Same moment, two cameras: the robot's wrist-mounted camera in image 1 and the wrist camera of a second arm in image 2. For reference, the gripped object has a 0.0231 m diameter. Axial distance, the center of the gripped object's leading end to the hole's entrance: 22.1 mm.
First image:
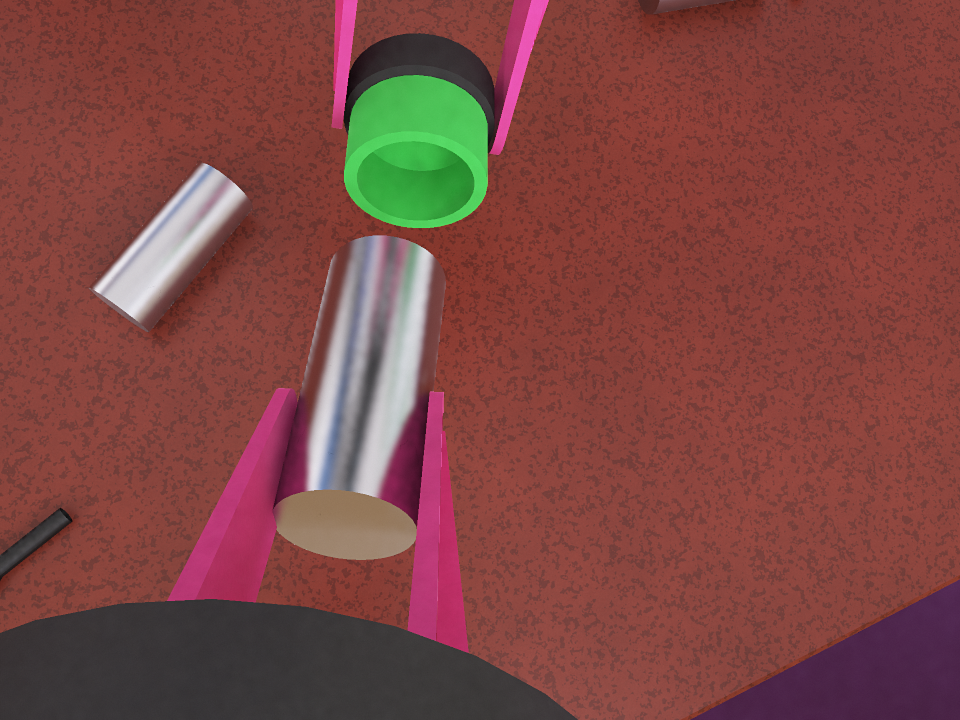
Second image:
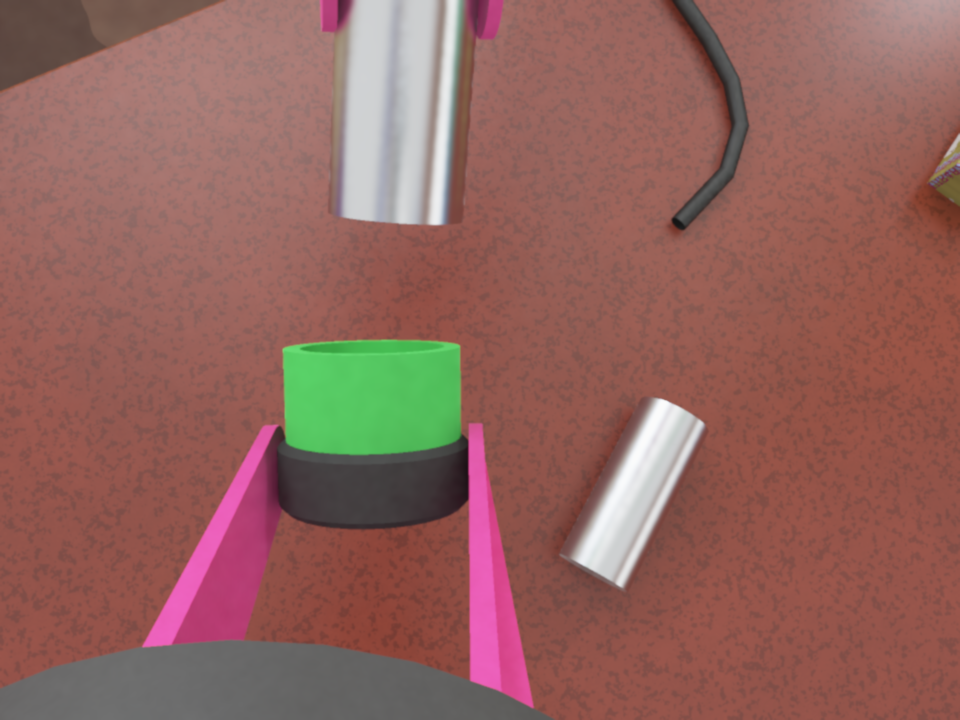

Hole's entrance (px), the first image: [415, 183]
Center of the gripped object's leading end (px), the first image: [387, 278]
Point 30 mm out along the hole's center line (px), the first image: [408, 304]
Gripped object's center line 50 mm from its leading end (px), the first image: [349, 500]
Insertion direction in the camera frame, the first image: [0.01, -0.87, 0.50]
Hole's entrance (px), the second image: [372, 347]
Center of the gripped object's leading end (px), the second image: [395, 216]
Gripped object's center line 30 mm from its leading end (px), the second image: [405, 31]
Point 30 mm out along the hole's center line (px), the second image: [369, 167]
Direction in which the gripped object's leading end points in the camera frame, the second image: [-0.08, 0.97, 0.24]
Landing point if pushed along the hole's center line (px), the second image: [398, 344]
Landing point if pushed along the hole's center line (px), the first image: [394, 192]
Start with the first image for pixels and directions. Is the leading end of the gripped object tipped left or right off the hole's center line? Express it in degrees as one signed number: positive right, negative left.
4
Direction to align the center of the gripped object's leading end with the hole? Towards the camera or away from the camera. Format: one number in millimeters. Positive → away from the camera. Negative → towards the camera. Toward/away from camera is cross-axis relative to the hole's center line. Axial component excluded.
-3.5
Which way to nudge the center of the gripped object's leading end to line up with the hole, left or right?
Right
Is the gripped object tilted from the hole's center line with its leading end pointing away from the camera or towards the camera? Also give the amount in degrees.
Away, 9°
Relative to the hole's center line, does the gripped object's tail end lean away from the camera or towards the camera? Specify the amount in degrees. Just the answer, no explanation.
Towards, 9°
